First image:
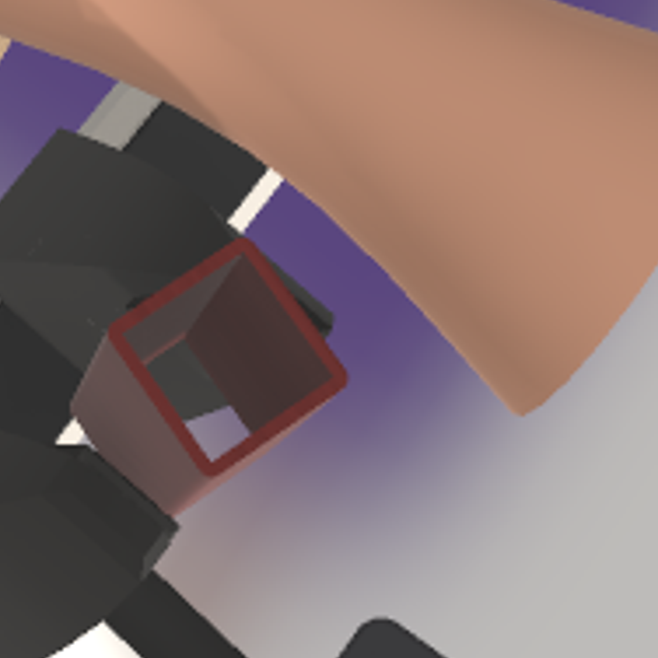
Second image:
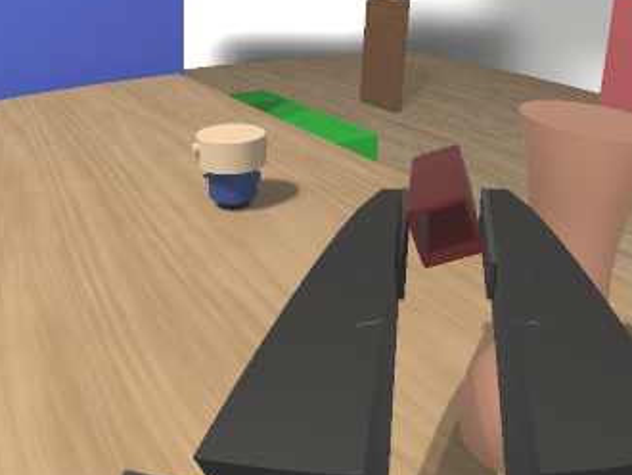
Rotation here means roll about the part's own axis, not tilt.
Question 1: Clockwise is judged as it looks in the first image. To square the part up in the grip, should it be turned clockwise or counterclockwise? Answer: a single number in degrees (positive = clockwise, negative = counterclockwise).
-17
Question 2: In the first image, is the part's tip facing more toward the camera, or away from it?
toward
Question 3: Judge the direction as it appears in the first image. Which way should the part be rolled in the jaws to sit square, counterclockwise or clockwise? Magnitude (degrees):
counterclockwise, 17°
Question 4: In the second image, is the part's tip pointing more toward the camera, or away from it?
away
